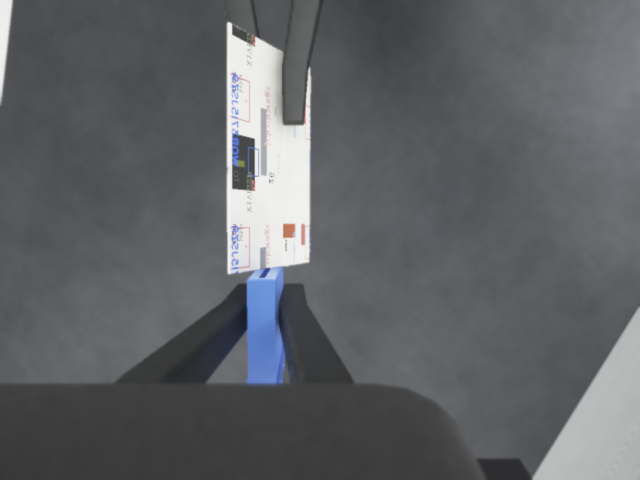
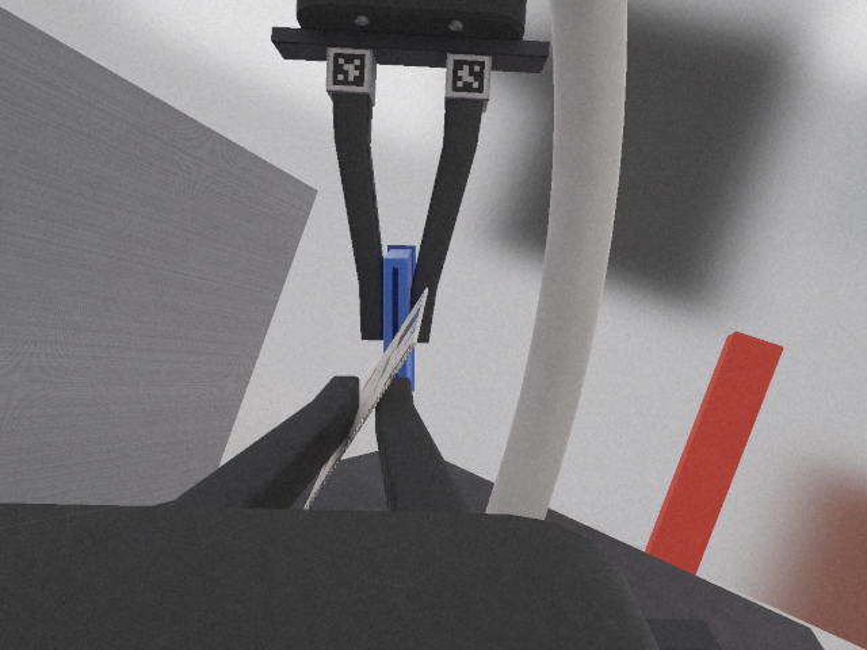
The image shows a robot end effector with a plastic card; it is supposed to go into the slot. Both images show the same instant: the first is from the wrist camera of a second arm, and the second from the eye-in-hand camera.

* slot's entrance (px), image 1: (267, 269)
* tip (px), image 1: (273, 267)
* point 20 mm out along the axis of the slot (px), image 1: (267, 217)
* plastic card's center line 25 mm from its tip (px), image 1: (273, 204)
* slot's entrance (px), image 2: (395, 339)
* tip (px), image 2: (389, 346)
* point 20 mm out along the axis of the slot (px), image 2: (391, 352)
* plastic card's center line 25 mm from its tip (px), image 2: (382, 364)
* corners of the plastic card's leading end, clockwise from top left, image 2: (424, 290), (426, 291), (356, 400), (354, 399)
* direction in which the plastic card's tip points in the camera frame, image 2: [0.03, -0.21, 0.98]
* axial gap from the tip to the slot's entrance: 0.000 m
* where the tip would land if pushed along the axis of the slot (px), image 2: (389, 346)
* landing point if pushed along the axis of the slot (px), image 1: (273, 268)
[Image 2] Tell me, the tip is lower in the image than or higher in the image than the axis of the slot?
lower
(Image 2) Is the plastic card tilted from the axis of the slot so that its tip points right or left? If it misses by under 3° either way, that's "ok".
ok
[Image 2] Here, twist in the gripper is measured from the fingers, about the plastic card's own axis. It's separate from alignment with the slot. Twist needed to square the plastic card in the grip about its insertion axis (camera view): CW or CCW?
CCW
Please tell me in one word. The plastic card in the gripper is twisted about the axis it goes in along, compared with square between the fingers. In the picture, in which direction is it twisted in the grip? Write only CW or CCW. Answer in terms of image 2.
CW
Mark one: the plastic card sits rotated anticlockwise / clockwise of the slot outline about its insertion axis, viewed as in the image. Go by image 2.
clockwise
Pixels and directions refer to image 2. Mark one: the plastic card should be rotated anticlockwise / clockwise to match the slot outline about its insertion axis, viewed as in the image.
anticlockwise
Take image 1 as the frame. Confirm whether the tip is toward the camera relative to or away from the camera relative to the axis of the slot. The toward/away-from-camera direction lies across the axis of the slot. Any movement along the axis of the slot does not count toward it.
away
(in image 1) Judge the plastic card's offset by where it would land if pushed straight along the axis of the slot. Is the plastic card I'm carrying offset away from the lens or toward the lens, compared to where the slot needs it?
It's offset away from the lens.
